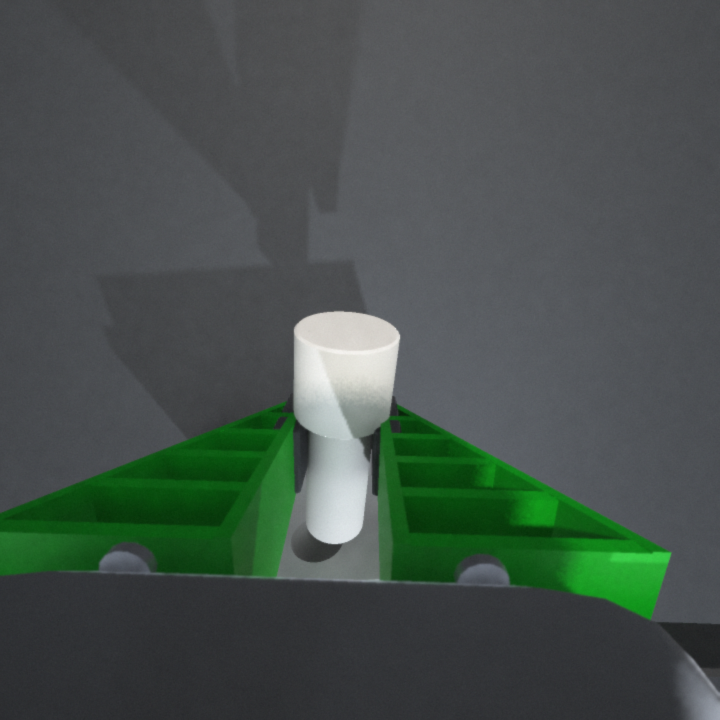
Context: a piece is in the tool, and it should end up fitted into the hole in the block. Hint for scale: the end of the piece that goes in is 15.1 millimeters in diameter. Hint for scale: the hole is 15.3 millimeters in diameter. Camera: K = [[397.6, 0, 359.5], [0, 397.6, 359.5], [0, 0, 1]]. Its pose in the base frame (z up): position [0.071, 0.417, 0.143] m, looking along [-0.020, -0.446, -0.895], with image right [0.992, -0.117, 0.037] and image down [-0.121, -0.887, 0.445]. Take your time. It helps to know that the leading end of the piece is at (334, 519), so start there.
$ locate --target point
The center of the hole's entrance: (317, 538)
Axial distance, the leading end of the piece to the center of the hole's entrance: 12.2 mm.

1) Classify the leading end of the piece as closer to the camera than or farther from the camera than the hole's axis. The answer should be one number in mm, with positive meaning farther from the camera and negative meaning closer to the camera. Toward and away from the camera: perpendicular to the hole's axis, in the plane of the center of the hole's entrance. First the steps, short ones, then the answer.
Tip at (334, 519), hole at (317, 538)
Gap along the axis ≈ 12.2 mm
Pushed straight in, it lands at (338, 550)
Its miss has a component of 16.0 px closer to the camera
Scale that way ≈ 3.0 px/mm
Offset = 16.0 / 3.0 = 5.3 mm
=> -5.3

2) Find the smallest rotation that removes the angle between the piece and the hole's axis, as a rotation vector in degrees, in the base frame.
[0, 0, 8]

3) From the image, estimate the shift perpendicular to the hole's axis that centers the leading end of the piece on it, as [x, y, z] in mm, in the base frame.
[-6.0, 0.4, -4.5]

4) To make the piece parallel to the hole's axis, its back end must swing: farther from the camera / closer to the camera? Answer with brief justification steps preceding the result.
Tip at (334, 519)
50 mm back along its center line: (346, 347)
If it were straight, that would be at (314, 347)
The difference has a component of 2.7 px closer to the camera
At about 2.02 px/mm, that's 2.7 / 2.02 = 1.3 mm
Its back end leans asin(1.3 / 50) = 1° that way, so its tip points farther from the camera
=> Farther

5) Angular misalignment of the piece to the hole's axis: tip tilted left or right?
Left

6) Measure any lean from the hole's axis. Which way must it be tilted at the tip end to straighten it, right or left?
right

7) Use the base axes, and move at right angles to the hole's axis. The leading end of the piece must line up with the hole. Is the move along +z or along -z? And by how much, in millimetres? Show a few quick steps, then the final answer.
Move right ≈ -5.3 mm, along [0.99, -0.06, -0.15]
Move farther from the camera ≈ 5.3 mm, along [-0.15, 0.01, -0.99]
z: -5.3 × -0.15 + 5.3 × -0.99 = -4.5 mm
=> -z, 4.5 mm

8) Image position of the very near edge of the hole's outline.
(320, 561)

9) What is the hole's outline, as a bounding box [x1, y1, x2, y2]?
[290, 517, 343, 562]

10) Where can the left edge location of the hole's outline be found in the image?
(290, 543)

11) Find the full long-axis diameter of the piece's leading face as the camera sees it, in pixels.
57 px

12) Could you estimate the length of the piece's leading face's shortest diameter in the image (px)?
46 px

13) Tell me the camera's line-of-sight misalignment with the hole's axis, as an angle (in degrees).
40 deg

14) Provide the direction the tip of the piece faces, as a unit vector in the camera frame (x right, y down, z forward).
[-0.08, 0.89, 0.45]
